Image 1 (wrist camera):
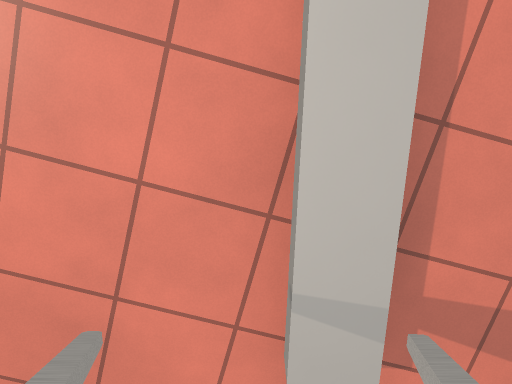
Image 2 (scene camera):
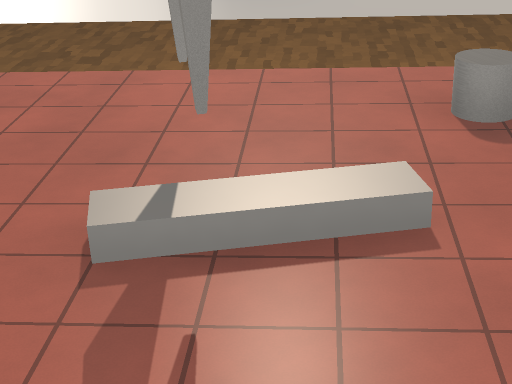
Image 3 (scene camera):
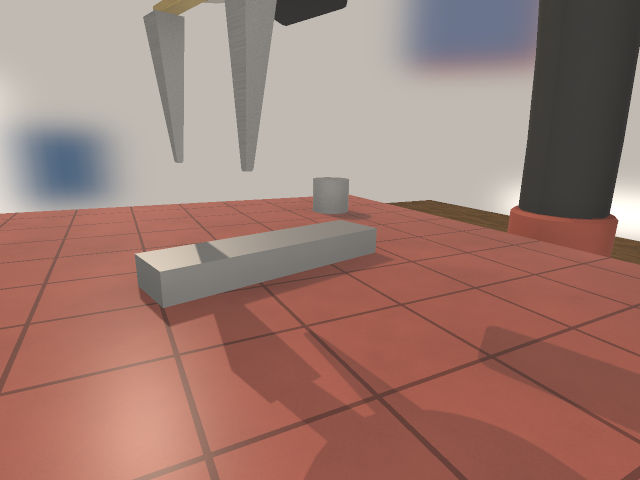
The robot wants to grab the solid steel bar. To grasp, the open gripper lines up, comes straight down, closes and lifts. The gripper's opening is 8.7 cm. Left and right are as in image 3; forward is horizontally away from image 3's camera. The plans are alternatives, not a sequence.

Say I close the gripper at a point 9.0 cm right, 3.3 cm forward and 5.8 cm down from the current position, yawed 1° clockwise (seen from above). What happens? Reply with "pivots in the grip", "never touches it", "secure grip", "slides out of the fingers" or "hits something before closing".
pivots in the grip

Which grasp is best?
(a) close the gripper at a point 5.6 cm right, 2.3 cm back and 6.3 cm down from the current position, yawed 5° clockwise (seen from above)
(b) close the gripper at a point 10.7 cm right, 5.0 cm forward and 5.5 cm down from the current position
(a)

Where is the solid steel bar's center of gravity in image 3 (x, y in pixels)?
(274, 252)

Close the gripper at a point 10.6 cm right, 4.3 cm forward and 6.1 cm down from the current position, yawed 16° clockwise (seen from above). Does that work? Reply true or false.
false

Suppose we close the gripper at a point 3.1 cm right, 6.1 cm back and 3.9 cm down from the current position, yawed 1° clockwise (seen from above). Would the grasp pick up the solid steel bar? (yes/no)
no

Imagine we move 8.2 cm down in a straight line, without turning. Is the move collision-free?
No

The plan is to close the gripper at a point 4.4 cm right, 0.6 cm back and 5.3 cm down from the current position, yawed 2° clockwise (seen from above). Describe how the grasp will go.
It's held firmly, and lifts cleanly.

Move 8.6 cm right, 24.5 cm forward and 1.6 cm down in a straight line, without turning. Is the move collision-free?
Yes

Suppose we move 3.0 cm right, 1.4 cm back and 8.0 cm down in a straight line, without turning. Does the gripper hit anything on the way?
Yes.
